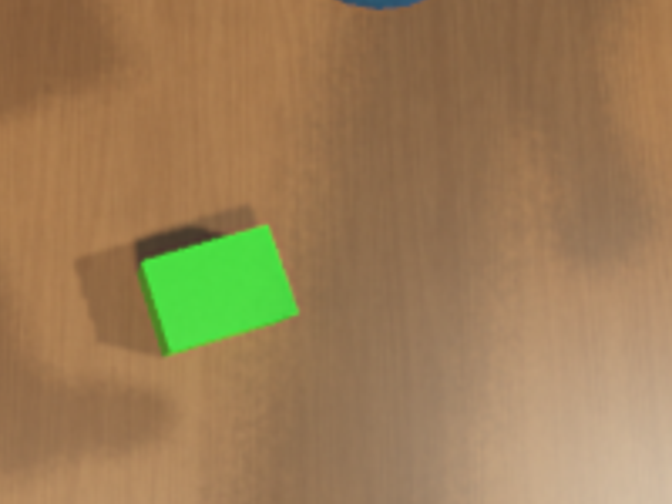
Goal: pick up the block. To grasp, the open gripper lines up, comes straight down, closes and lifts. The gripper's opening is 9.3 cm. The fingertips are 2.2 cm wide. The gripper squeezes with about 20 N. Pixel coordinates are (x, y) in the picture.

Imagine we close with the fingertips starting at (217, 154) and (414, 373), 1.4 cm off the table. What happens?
It slips out as the fingers close.
